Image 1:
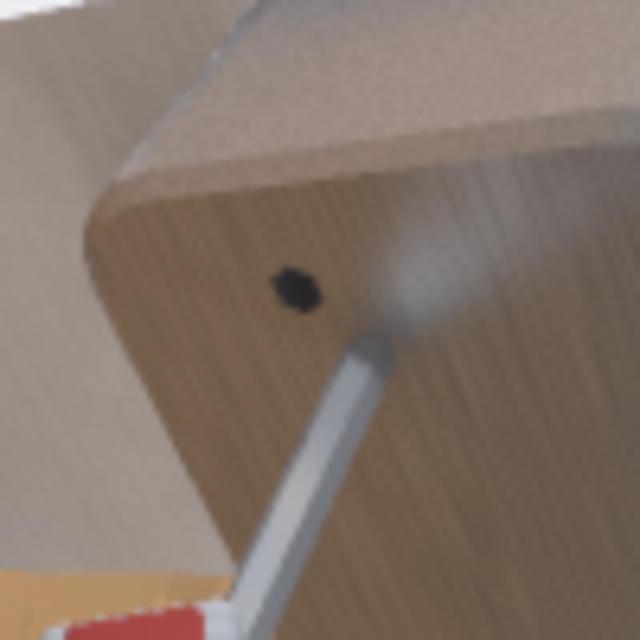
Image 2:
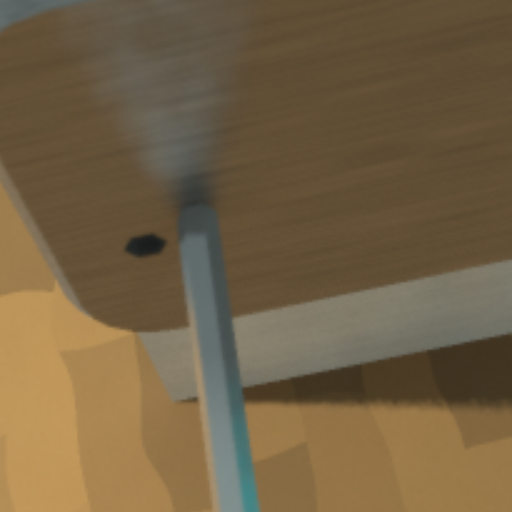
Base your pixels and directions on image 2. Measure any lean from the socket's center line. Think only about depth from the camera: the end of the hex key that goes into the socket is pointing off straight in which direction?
Away from the camera
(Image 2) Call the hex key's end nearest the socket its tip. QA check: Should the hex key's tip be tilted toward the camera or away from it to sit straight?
The tip should be tilted 8° toward the camera.
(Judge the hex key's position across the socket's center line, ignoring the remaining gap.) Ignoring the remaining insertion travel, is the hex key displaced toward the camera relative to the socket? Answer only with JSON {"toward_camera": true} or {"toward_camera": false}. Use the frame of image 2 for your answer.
{"toward_camera": true}
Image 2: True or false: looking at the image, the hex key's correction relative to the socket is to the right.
False
